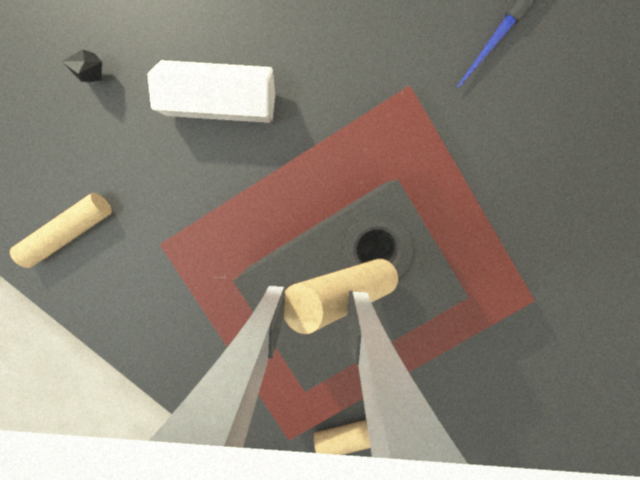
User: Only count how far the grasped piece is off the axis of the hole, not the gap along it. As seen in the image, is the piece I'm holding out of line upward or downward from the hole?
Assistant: downward
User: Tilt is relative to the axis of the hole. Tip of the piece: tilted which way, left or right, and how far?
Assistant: 31.2° to the right
